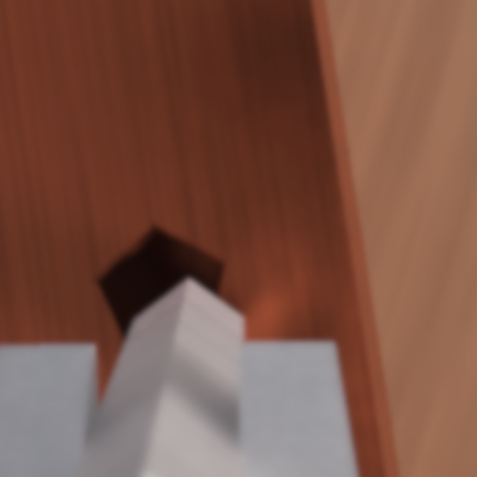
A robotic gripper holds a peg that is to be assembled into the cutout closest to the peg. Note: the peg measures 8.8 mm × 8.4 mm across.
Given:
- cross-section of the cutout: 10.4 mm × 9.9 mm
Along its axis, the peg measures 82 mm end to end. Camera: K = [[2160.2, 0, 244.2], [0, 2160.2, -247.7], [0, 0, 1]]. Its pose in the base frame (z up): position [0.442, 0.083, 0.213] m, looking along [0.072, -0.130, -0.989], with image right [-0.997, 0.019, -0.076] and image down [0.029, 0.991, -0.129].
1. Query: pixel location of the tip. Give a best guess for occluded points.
(189, 335)

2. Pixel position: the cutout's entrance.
(160, 294)

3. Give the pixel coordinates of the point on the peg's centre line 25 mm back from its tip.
(180, 383)

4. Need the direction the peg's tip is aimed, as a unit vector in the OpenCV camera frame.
[0.00, 0.14, 0.99]

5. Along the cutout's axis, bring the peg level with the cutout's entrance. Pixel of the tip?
(191, 332)

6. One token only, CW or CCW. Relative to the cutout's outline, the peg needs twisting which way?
CCW

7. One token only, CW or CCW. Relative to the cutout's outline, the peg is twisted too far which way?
CW

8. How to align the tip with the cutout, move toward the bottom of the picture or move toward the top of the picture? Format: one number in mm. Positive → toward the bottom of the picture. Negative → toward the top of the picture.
-3.0

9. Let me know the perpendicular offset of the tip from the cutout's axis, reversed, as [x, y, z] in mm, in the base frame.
[2.5, -3.1, 0.0]

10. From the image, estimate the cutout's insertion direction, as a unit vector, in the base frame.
[0.00, 0.00, -1.00]

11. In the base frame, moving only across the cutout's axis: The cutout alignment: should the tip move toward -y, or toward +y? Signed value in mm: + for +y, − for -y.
-3.1

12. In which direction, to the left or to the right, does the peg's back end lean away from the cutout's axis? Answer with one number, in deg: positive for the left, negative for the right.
-4

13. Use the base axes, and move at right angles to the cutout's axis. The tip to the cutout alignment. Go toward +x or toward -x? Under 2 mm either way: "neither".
+x
